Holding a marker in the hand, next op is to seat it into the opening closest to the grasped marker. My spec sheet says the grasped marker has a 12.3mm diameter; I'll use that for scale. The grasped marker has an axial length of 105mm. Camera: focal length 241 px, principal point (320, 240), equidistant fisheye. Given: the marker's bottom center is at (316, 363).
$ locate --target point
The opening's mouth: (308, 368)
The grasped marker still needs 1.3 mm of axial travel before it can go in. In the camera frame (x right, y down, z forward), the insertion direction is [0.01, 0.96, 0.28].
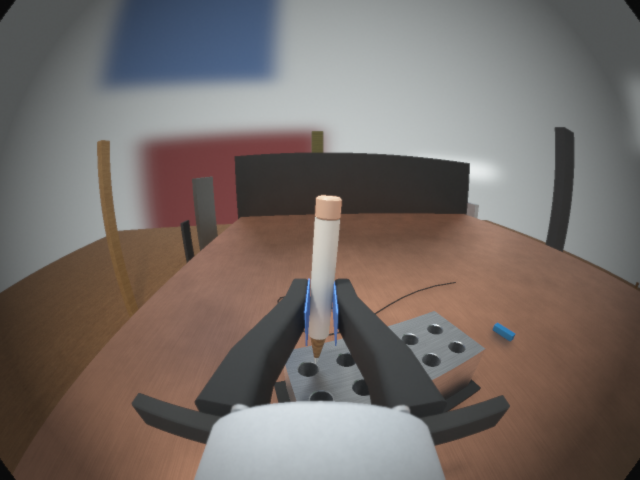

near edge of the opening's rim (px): (308, 376)
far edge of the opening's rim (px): (308, 361)
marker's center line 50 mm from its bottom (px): (321, 299)
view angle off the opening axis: 43°
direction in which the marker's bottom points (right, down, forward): [-0.07, 0.96, 0.28]
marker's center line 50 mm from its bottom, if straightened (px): (314, 299)
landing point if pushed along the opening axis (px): (316, 364)
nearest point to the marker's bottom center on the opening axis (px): (308, 367)
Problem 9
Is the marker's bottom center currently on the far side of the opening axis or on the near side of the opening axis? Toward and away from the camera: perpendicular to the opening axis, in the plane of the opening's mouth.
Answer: far side
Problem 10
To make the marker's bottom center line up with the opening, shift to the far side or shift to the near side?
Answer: near side
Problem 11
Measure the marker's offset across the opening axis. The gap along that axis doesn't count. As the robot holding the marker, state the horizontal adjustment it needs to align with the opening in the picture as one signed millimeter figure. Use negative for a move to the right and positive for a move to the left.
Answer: +5.1 mm
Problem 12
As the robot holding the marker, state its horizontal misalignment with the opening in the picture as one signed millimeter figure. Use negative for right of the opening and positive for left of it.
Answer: -5.1 mm
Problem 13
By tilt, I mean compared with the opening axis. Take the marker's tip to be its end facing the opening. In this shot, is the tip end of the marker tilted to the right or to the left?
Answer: It's tilted to the left.
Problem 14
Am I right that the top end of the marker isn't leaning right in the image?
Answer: No
